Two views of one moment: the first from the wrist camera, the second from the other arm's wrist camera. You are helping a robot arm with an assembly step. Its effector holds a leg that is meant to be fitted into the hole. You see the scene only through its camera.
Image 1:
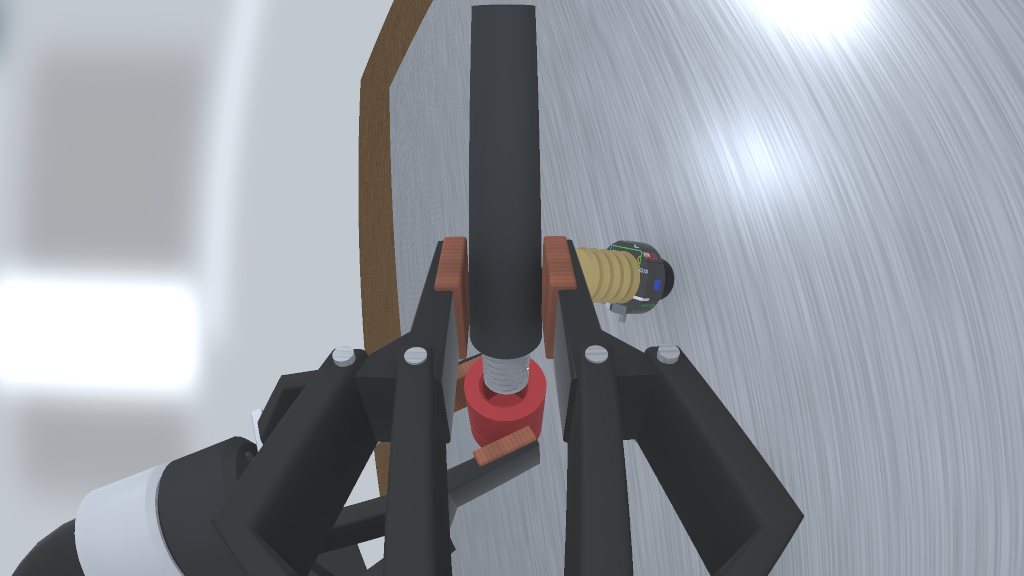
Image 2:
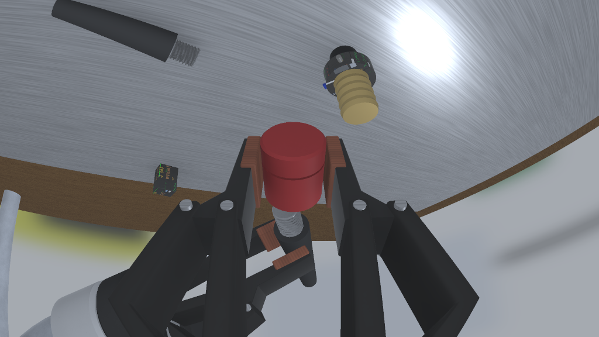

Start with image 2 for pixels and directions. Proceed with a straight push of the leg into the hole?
No. Tilt the leg's rear end 10 degrees left and 5 degrees toward the camera, pivoting on its tip. Move the leg 4.8 mm right and 1.6 mm away from the camera. Then push it straight in.
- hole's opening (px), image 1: (505, 384)
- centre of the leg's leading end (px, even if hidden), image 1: (506, 378)
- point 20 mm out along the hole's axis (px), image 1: (504, 354)
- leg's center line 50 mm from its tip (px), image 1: (505, 256)
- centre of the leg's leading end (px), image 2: (284, 207)
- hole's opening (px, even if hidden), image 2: (293, 190)
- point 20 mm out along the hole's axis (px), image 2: (293, 213)
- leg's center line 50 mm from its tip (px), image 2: (298, 247)
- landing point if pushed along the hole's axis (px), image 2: (284, 192)
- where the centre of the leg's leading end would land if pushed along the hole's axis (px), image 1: (506, 396)
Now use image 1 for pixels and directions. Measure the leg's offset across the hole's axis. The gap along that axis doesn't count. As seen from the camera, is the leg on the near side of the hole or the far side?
near
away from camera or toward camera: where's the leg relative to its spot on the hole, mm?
toward camera, 5.0 mm
